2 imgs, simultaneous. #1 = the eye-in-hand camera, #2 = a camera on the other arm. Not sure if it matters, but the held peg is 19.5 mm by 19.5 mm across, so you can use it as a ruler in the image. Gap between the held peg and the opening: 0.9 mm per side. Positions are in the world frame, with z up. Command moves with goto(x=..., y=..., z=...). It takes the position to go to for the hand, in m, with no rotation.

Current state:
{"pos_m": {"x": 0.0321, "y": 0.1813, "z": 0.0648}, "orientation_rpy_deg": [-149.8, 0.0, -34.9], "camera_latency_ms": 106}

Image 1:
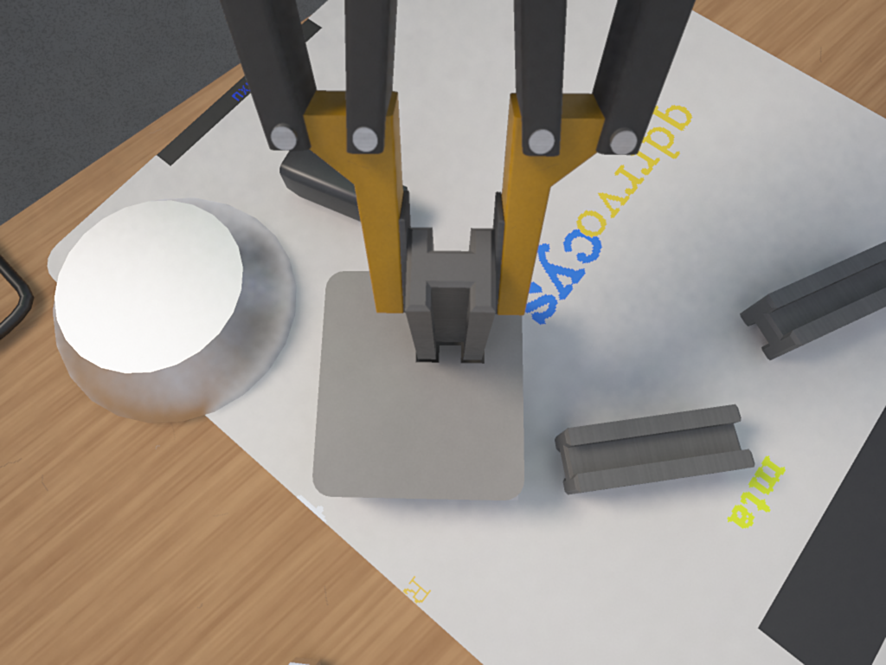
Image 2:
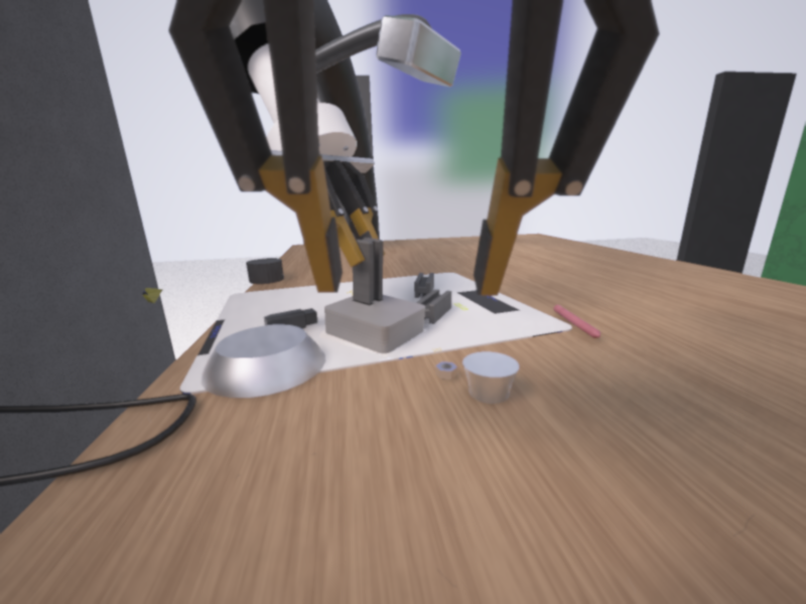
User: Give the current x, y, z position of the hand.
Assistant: {"x": 0.0321, "y": 0.1813, "z": 0.0648}

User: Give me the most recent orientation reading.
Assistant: [-149.8, 0.0, -34.9]
